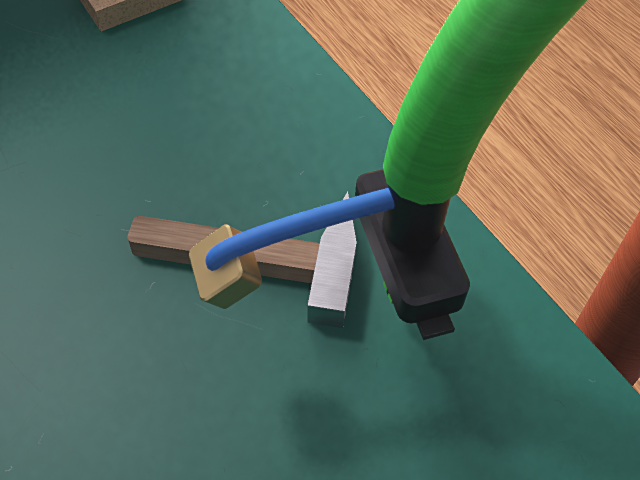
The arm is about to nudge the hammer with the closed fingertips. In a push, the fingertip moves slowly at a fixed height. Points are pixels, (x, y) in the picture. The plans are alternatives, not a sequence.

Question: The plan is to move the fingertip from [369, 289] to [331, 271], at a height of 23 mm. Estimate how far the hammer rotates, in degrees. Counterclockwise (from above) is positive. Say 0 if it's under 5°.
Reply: -14

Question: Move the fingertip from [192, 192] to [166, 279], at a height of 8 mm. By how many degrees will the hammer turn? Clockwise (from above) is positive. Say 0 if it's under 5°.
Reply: -29

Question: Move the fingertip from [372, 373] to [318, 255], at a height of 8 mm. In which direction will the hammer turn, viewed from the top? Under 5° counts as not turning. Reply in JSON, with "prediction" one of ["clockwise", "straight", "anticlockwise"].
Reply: {"prediction": "clockwise"}

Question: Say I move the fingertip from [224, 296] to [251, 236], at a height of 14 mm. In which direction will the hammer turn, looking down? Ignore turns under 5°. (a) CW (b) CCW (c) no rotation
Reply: a

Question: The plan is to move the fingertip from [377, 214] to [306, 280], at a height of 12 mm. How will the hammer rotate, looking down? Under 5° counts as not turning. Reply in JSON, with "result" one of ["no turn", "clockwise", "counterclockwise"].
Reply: {"result": "counterclockwise"}

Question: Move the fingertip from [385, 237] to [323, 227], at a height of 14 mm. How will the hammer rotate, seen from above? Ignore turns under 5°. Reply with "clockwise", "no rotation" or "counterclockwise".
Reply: counterclockwise

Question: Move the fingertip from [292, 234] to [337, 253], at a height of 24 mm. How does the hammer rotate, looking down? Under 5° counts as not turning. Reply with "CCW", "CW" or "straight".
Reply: CW
